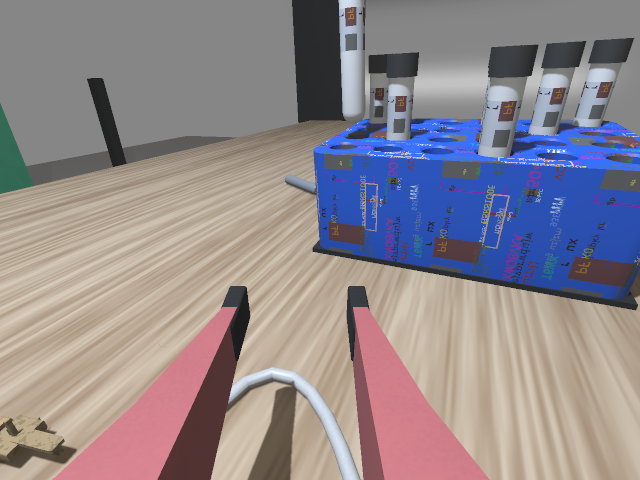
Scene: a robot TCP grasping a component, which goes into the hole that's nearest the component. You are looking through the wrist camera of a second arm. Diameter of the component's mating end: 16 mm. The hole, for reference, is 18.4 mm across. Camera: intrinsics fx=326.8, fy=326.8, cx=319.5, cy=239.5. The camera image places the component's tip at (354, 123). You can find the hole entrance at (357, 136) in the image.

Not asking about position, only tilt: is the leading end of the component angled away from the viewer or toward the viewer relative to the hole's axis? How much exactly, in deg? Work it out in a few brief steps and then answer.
If it were straight, the component would be seen about 80° from end-on
It's seen about 82° from end-on
Its tail end leans 82 - 80 = 2° away from the viewer, so its leading end points toward the viewer
So: toward, 2 degrees

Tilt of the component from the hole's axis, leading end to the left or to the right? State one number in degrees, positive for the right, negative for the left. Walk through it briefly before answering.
Leading end at (354, 123)
50 mm back along its center line: (352, 42)
If it were straight, that would be at (353, 42)
The difference has a component of 1.1 px to the left
At about 1.55 px/mm, that's 1.1 / 1.55 = 0.7 mm
Its tail end leans asin(0.7 / 50) = 1° that way, so its leading end points to the right
So: 1
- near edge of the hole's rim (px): (357, 138)
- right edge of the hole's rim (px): (370, 135)

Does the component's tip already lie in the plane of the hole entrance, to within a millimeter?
no
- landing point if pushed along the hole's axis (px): (354, 135)
